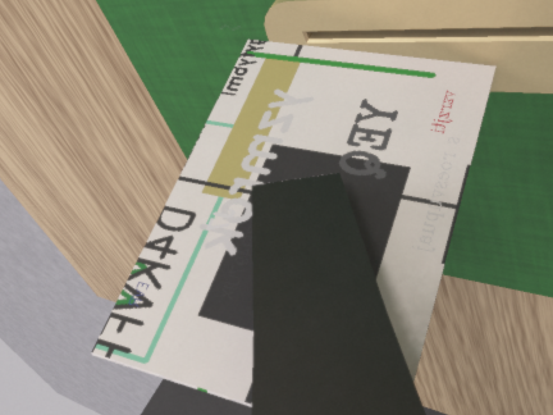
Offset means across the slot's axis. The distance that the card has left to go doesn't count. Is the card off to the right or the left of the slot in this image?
The left

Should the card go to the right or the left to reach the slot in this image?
The right

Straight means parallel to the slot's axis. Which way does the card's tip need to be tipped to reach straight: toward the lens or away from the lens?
Toward the lens, by 4°.

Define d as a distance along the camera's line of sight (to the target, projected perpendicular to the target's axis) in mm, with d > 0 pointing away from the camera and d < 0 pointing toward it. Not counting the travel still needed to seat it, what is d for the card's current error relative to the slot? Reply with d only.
7.5

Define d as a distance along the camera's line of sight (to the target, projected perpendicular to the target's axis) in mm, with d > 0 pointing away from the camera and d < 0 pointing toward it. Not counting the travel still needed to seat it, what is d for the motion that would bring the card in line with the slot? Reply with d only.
-7.5

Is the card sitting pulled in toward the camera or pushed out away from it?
Pushed out away from the camera, 7.5 mm.

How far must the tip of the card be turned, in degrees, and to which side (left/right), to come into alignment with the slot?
8 degrees, right

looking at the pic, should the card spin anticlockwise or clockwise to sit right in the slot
anticlockwise

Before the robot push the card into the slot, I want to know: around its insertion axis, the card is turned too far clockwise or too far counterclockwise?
Too far clockwise
